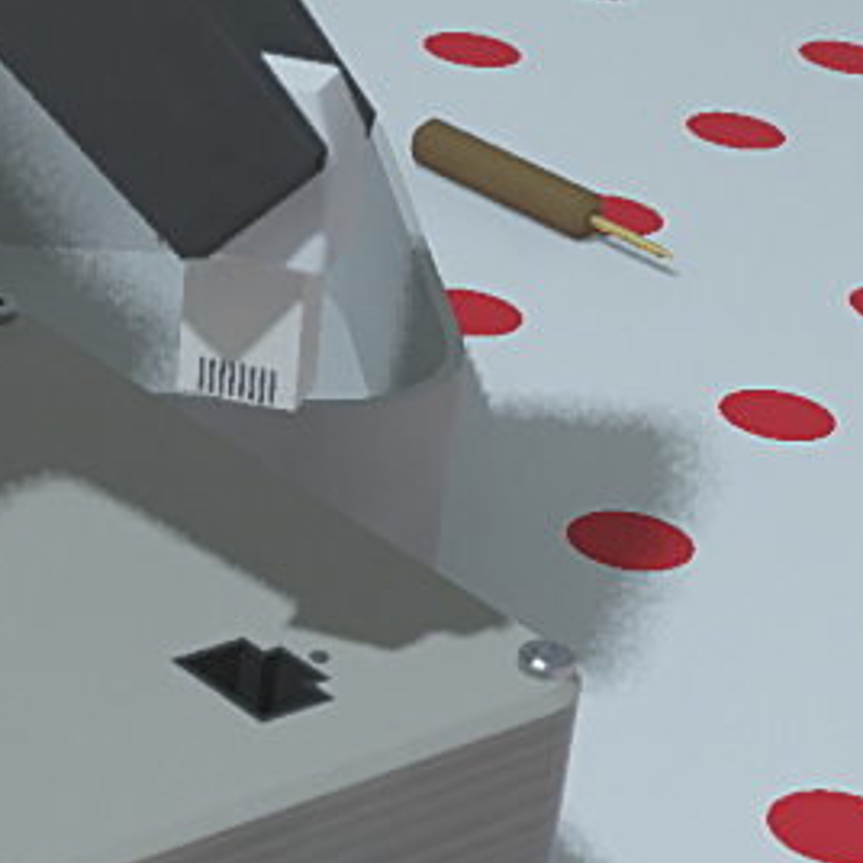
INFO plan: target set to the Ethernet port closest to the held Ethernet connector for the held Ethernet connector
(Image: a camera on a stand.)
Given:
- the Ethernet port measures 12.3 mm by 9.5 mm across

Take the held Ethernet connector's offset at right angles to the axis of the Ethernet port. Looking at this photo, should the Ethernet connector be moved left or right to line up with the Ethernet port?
It should be moved right.

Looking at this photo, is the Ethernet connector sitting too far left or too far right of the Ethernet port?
It's sitting too far left.

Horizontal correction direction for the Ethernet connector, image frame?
right

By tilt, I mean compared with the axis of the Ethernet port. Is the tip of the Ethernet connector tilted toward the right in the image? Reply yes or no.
yes

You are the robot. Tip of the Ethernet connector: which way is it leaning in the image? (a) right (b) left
a

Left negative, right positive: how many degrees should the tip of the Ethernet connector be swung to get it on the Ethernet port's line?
-2°

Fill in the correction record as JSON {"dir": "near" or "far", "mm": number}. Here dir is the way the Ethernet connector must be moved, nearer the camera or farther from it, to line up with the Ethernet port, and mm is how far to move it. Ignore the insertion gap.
{"dir": "far", "mm": 1.1}

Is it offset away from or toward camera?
Toward

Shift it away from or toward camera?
Away

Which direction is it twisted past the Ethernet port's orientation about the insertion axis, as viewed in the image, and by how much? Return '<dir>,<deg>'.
counterclockwise,32

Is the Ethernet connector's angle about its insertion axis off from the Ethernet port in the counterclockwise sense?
Yes.
